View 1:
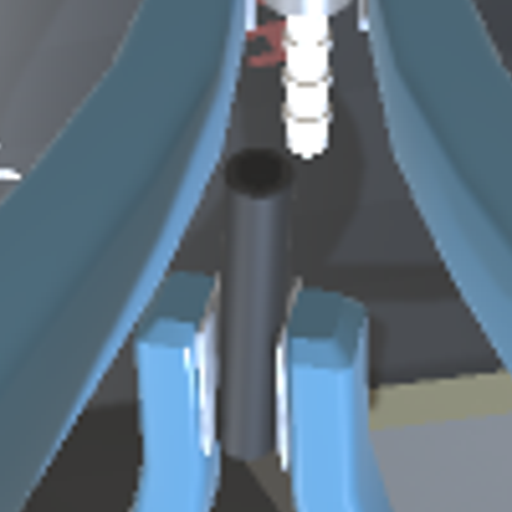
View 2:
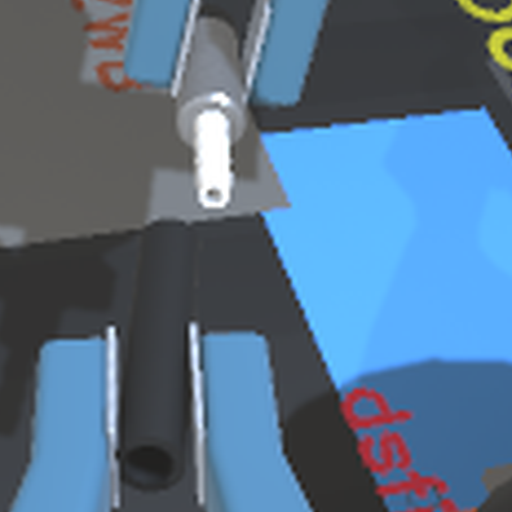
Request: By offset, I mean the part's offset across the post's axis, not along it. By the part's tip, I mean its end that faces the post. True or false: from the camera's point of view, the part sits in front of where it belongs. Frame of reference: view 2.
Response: False

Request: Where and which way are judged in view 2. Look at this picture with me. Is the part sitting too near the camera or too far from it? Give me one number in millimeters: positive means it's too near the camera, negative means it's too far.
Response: -2.2 mm

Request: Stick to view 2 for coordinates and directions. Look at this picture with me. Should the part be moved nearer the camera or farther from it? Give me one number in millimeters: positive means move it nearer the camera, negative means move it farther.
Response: +2.2 mm

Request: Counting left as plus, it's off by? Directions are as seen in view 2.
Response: 5.2 mm

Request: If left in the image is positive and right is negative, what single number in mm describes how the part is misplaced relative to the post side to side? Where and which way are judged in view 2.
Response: +5.2 mm

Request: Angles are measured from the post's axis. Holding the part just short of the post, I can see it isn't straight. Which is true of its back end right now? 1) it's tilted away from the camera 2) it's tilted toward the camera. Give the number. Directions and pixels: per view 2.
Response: 1

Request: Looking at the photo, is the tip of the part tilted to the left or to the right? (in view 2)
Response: To the right.

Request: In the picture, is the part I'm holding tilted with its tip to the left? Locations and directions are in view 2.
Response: No

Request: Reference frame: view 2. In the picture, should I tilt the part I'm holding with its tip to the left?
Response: Yes
